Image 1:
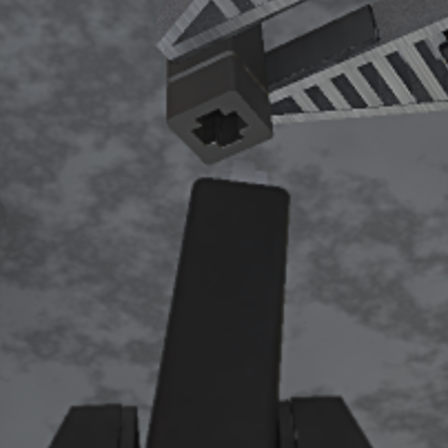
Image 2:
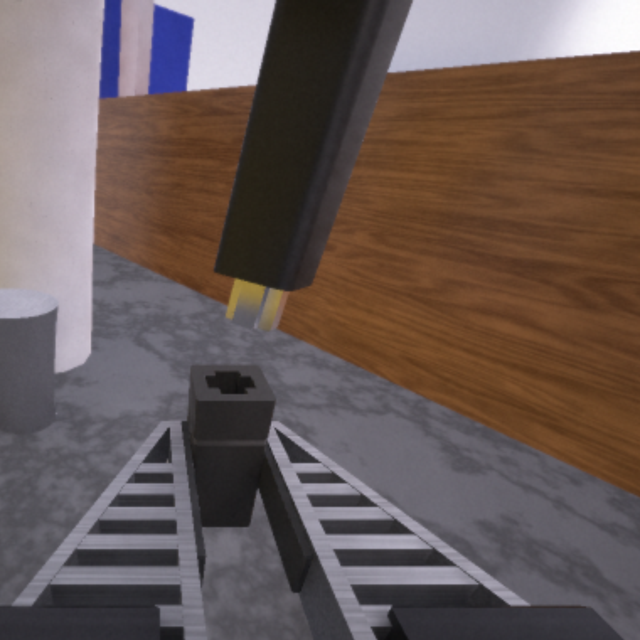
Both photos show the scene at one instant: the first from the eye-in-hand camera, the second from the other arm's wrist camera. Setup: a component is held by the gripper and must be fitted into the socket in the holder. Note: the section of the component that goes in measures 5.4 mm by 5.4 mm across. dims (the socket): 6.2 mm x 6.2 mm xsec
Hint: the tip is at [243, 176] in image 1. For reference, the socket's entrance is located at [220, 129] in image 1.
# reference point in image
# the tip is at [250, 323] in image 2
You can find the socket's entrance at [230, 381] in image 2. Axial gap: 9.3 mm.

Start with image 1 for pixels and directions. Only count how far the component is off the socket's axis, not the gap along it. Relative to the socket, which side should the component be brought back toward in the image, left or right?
Left
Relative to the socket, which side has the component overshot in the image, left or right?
Right
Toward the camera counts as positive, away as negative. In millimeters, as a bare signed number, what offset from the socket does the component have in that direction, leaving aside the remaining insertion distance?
2
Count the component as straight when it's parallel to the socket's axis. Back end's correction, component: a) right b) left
a
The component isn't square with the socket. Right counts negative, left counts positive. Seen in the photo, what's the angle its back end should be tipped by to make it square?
-8°
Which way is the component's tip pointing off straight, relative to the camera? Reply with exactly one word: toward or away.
away
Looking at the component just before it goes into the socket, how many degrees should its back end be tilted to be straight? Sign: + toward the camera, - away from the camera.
-6°
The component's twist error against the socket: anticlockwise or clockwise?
The twist error is clockwise.
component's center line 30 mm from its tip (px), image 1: [213, 427]
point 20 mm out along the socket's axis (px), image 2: [251, 215]
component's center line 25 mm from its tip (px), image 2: [337, 30]
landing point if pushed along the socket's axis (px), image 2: [240, 393]
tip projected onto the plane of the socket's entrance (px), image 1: [238, 115]
